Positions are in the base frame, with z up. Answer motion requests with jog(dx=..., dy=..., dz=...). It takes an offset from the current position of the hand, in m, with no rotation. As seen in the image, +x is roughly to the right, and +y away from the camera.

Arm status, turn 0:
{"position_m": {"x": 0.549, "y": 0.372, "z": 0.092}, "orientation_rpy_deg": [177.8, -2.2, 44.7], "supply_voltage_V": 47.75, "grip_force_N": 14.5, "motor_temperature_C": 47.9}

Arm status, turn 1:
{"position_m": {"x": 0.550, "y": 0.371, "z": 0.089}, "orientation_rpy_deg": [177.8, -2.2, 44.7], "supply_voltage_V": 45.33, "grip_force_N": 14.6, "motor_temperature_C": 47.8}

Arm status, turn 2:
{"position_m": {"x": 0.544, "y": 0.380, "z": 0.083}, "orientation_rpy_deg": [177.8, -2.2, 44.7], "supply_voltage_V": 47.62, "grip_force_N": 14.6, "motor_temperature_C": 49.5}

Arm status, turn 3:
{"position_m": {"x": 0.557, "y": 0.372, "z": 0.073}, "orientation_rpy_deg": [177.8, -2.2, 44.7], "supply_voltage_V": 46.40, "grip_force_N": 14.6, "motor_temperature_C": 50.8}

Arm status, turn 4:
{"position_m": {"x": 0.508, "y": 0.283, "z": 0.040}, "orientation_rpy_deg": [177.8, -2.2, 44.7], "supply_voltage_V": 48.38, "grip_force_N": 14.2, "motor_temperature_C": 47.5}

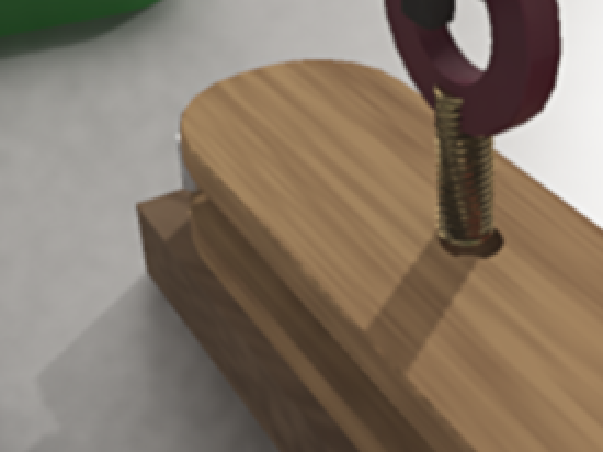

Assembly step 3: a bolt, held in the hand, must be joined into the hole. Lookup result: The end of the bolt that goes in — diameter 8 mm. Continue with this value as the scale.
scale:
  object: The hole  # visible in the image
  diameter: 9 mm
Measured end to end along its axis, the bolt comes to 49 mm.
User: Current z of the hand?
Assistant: 0.040 m
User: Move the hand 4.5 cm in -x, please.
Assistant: jog(dx=-0.045, dy=0.000, dz=0.000)
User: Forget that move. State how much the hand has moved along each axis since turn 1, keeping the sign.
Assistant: {"x": -0.042, "y": -0.088, "z": -0.049}
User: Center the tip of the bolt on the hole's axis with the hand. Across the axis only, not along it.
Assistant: jog(dx=0.001, dy=-0.002, dz=0.000)
